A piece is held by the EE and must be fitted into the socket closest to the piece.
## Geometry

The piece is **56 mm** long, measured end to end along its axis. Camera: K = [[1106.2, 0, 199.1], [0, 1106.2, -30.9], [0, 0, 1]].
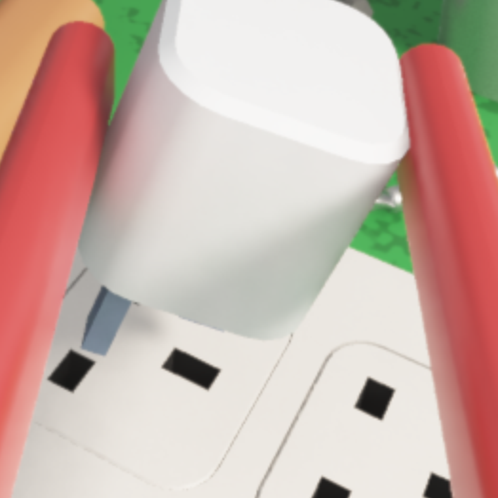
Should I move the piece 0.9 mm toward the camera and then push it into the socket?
No. That move goes the wrong way. Swing the piece's rear end 15° left, pivoting on its tip. Roll it 23° clockwise, as seen from its rear end. Shift the piece 0.9 mm away from the camera. Then push it straight in.
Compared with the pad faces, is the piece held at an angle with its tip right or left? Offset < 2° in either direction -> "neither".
left
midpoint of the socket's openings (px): [152, 349]
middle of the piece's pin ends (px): [159, 304]
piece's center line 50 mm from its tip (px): [274, 77]
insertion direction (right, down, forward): [-0.10, 0.86, 0.51]
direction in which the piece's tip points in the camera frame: [-0.35, 0.80, 0.49]
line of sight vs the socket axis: 40°
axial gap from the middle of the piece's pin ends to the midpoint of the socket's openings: 12.3 mm
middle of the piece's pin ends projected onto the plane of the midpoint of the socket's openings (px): [153, 354]
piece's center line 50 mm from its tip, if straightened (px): [188, 59]
